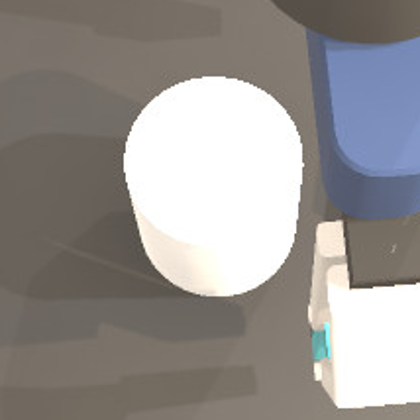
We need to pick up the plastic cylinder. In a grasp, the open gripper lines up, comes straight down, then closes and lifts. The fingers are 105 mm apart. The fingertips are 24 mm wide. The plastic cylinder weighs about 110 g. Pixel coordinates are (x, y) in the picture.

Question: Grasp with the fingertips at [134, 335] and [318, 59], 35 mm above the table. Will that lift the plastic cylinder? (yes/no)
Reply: yes
